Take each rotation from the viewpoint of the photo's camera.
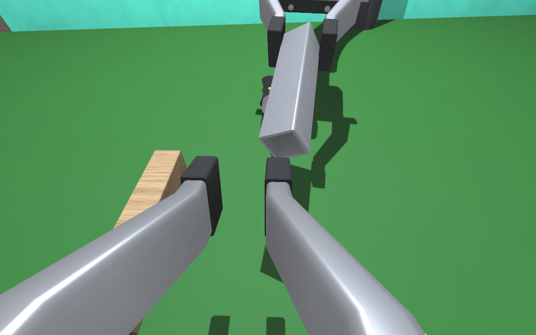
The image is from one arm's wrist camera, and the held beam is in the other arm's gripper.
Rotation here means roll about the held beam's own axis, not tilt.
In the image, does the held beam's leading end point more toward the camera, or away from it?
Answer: toward

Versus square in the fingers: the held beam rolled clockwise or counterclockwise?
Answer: counterclockwise

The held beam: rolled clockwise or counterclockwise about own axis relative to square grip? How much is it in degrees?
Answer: 28° counterclockwise
